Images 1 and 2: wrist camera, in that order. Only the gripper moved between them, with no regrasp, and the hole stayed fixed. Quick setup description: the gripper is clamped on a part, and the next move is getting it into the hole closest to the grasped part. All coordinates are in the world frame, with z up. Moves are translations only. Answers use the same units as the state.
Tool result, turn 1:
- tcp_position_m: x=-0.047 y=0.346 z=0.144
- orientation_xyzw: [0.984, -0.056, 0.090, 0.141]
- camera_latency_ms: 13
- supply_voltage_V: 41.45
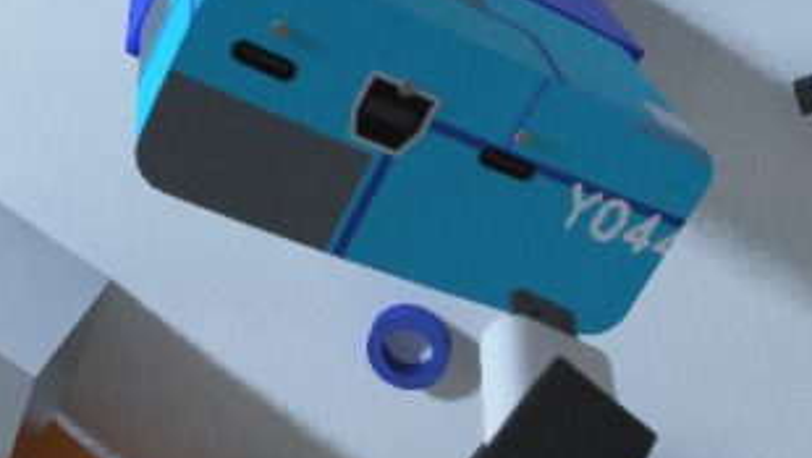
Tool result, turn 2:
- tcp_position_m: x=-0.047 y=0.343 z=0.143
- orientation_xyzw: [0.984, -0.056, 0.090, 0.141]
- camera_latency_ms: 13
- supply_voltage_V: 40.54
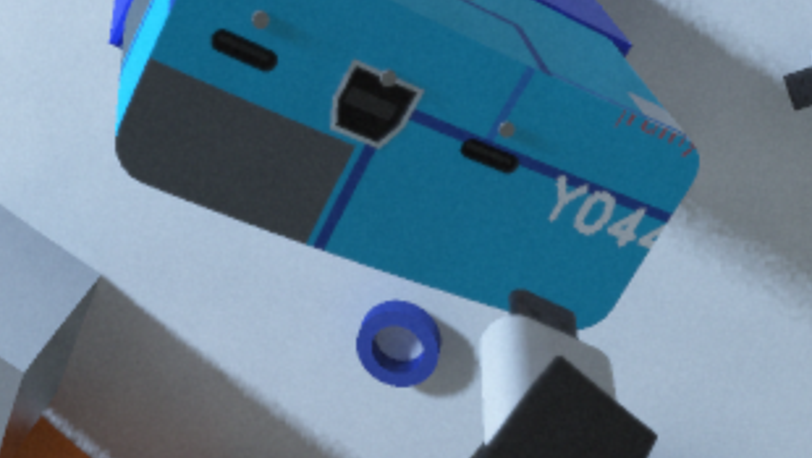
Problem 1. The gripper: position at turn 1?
x=-0.047 y=0.346 z=0.144
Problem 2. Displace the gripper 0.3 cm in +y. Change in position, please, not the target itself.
x=0.000 y=0.003 z=0.000
